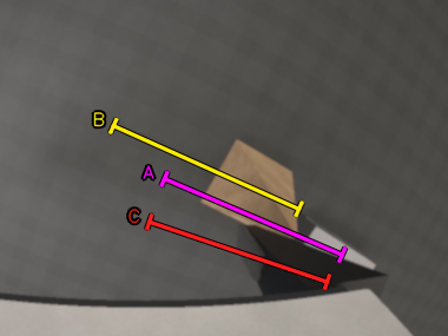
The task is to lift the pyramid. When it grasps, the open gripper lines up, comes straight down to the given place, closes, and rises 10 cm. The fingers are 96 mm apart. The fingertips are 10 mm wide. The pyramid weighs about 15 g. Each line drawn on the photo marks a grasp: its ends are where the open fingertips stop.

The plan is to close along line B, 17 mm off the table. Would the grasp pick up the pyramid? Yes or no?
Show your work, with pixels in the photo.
Open fingertips: (113, 125) and (298, 209)
Way in: clear.
The fingers overlap it by 38 mm from their tips.
Width at the pads: 24 mm
Once gripped, the pads press on it about 15° from head-on.
Weight: about 15 g
Center of mass: (257, 196), 3 mm horizontally from the middle of where it's gripped
The pads can hold that.
Answer: Yes
